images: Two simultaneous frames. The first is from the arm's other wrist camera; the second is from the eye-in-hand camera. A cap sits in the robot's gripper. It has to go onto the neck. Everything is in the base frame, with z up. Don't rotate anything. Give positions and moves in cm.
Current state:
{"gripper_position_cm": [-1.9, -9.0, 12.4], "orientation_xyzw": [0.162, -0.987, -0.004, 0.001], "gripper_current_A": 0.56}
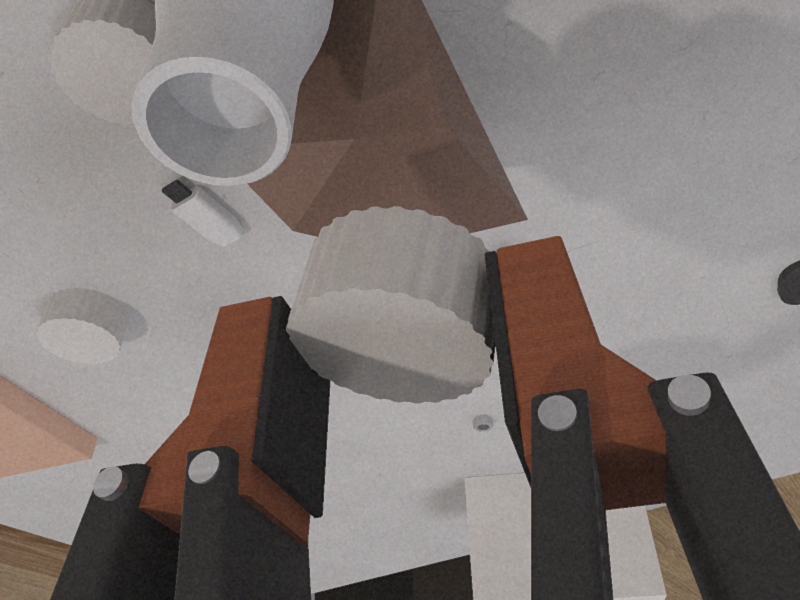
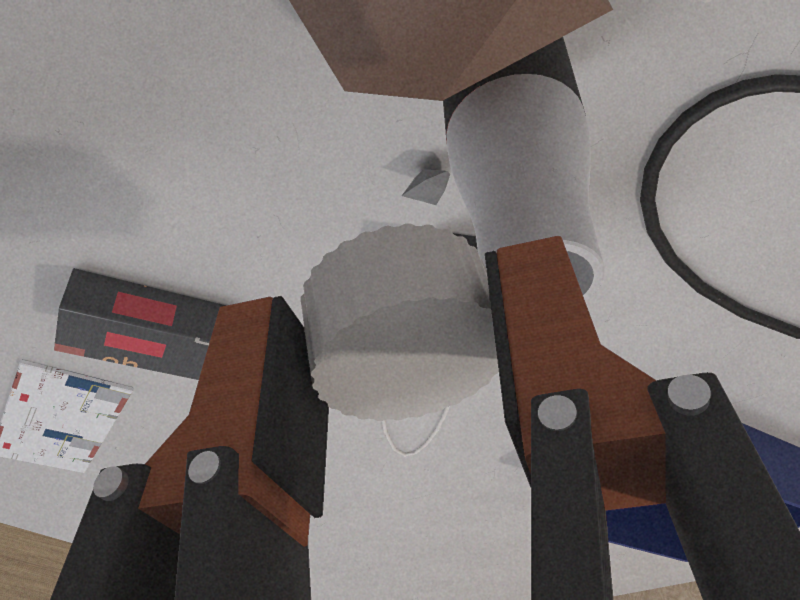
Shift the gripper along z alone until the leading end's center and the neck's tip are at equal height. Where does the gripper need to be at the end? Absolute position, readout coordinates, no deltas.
[-1.9, -9.0, 10.7]
